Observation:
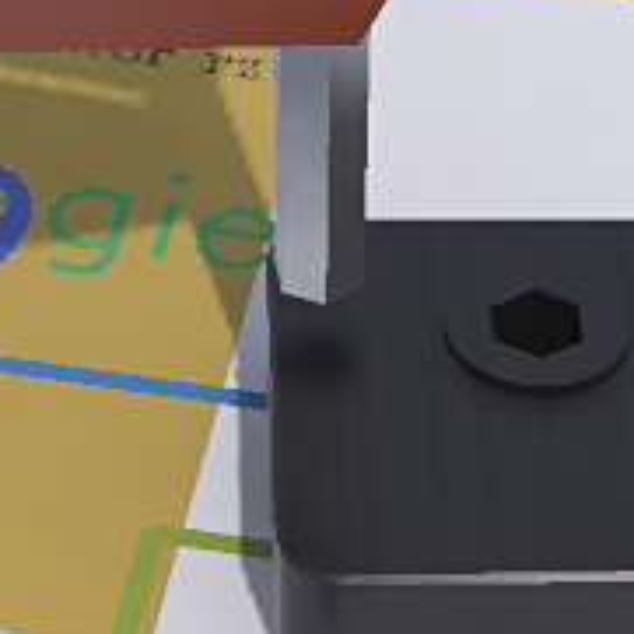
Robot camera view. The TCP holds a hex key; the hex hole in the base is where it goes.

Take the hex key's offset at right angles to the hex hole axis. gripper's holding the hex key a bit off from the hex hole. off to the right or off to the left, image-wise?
to the left

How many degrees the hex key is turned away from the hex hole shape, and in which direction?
6° counterclockwise

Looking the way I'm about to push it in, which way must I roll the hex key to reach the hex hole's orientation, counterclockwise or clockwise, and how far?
Clockwise, 6°.
